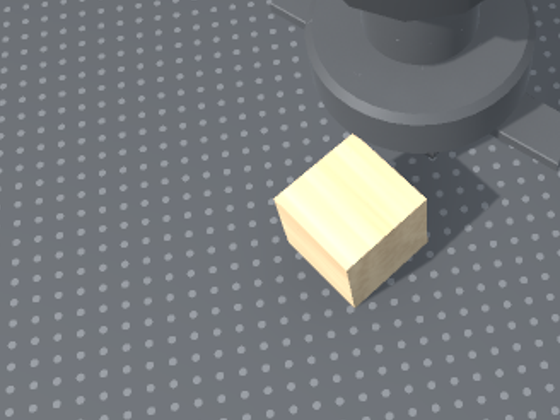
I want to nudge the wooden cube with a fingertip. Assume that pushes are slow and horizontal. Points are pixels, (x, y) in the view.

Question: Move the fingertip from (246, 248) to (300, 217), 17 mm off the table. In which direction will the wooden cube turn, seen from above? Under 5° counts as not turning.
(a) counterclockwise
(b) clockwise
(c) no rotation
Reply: b
